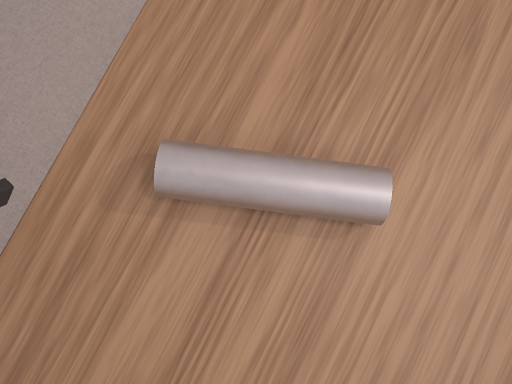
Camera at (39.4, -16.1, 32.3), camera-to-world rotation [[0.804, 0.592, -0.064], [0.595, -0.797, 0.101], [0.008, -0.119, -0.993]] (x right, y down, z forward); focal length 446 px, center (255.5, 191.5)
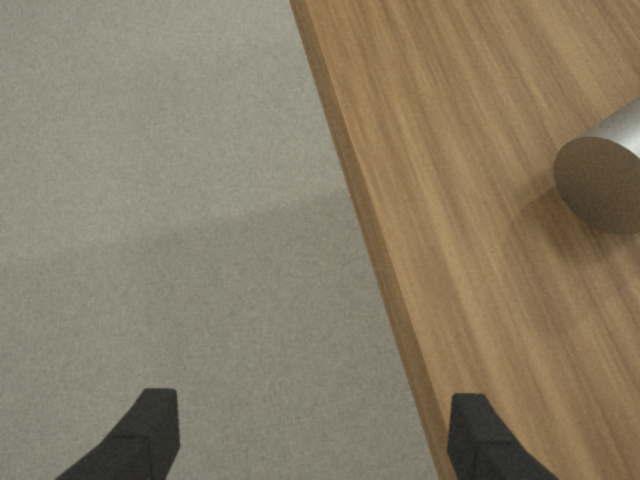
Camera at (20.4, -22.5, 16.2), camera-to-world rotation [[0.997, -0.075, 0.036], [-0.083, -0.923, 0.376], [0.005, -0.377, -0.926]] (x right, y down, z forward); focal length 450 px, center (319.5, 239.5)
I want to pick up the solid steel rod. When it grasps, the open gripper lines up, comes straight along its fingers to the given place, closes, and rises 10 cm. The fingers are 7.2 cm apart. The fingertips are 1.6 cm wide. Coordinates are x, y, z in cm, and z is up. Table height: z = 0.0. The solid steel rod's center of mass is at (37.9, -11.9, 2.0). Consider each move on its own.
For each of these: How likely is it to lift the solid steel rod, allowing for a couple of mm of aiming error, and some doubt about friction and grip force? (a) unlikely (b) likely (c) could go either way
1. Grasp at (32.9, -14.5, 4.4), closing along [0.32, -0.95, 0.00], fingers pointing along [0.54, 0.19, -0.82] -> a
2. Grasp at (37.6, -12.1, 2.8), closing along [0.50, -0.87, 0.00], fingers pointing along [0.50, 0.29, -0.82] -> c
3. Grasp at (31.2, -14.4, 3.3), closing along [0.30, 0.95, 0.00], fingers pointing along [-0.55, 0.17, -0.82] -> a
